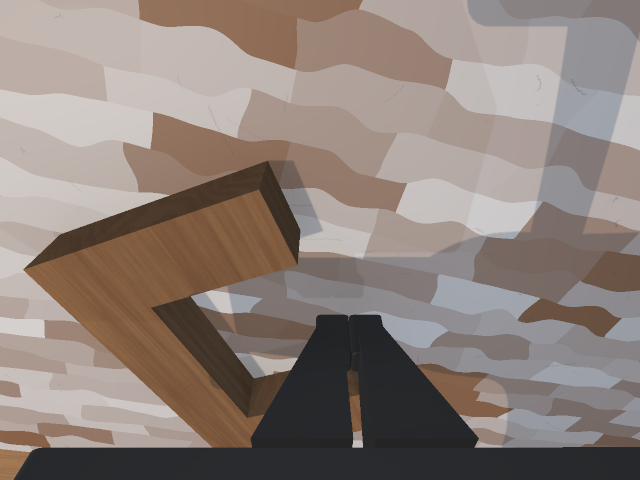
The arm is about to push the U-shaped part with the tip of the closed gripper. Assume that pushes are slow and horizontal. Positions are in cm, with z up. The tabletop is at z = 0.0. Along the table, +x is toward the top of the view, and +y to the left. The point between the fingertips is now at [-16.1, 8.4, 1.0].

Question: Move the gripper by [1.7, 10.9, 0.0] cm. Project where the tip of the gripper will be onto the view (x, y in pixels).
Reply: [23, 289]

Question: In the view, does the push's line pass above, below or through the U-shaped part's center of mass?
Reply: Above it

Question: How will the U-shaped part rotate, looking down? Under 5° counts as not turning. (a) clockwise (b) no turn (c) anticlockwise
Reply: c
